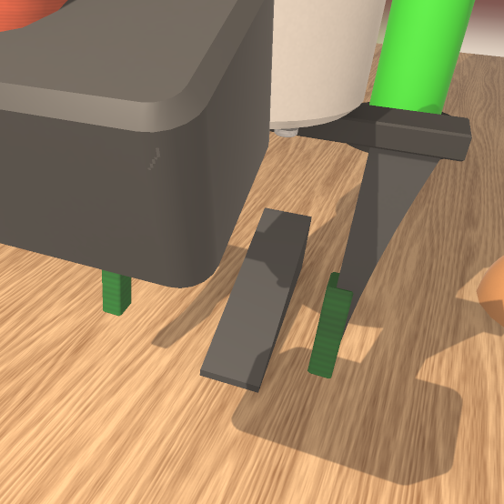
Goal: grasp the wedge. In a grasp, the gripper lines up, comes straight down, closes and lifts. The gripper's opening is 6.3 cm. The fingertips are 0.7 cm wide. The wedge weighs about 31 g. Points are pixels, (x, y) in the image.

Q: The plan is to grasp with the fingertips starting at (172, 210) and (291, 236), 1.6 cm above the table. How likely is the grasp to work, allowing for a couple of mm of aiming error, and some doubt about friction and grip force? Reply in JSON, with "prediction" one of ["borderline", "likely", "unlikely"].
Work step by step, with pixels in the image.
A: Way in: a finger hits the wedge at (295, 216).
Answer: {"prediction": "unlikely"}
